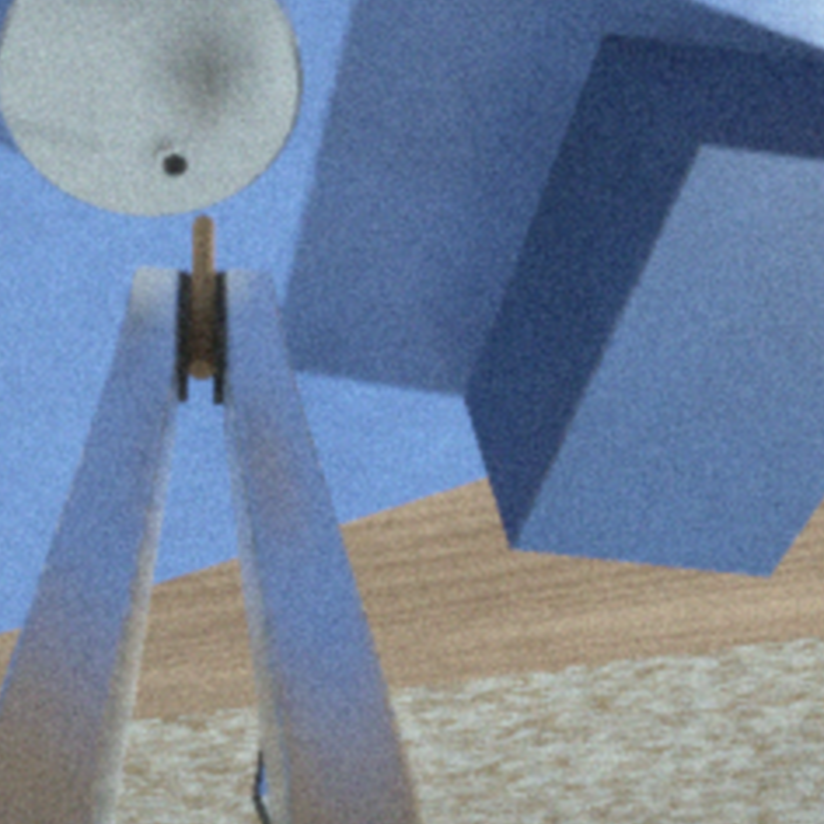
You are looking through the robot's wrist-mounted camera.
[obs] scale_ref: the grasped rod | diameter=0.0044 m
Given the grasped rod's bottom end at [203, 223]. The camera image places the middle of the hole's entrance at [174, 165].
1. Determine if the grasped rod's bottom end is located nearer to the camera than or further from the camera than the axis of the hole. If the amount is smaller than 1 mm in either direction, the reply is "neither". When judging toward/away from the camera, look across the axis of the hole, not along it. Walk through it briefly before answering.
Leading end at [203, 223], hole at [174, 165]
Gap along the axis ≈ 17.9 mm
Pushed straight in, it lands at [204, 177]
Its miss has a component of 11.1 px further from the camera
Scale that way ≈ 3.84 px/mm
Offset = 11.1 / 3.84 = 2.9 mm
So: Further
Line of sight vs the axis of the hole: 31°
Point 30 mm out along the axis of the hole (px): [169, 245]
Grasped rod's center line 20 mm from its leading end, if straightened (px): [202, 284]
